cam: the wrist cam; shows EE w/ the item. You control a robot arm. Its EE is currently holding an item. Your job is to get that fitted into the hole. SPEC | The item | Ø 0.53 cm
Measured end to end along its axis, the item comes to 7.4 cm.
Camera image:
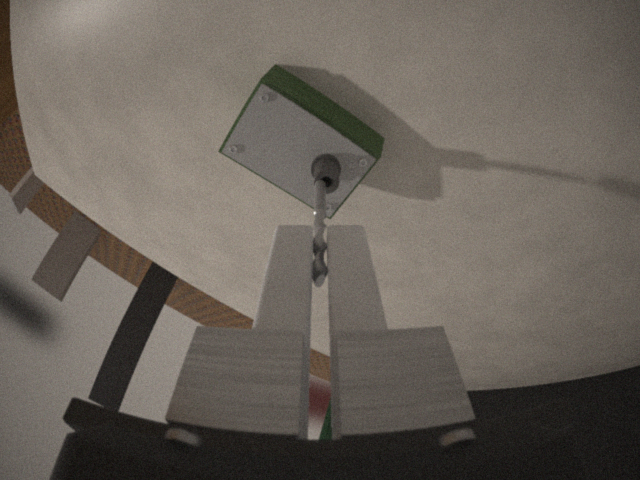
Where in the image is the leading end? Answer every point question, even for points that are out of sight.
(320, 184)
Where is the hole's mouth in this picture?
(326, 182)
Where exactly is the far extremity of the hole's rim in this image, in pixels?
(326, 187)
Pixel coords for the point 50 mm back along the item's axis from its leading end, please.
(320, 237)
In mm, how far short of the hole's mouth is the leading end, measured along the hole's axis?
1.4 mm
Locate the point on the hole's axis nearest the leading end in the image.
(326, 183)
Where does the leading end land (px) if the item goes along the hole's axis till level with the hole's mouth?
(320, 183)
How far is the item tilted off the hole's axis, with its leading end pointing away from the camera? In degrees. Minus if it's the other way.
0
